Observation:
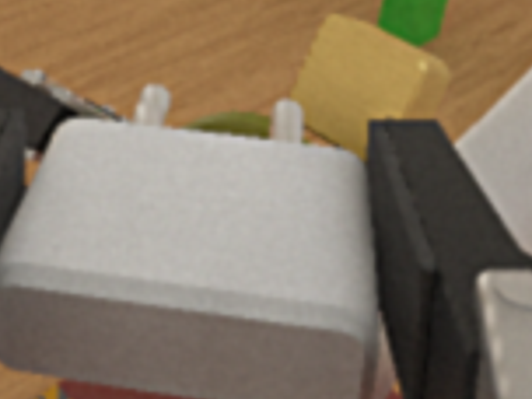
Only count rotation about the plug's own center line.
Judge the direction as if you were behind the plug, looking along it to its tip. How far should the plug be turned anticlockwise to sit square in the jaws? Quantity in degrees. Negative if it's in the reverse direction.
2
